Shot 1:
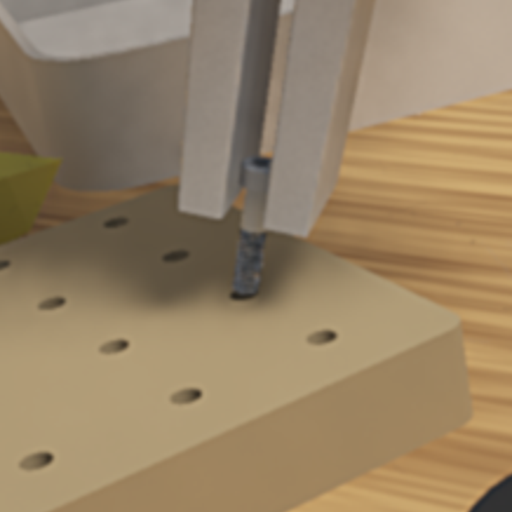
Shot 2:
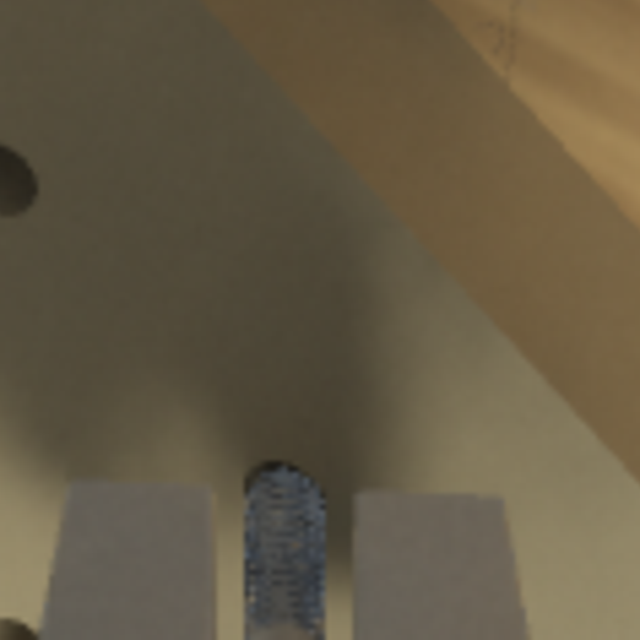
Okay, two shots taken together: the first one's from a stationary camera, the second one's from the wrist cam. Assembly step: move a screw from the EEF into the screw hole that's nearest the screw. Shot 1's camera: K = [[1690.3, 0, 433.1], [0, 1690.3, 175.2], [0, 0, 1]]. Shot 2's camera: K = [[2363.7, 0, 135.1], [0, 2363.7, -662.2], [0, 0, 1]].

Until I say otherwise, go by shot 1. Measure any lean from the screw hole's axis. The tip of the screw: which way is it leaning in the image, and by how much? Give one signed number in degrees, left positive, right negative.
17°

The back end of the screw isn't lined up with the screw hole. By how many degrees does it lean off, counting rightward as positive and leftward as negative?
+17°

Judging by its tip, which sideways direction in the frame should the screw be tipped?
Right
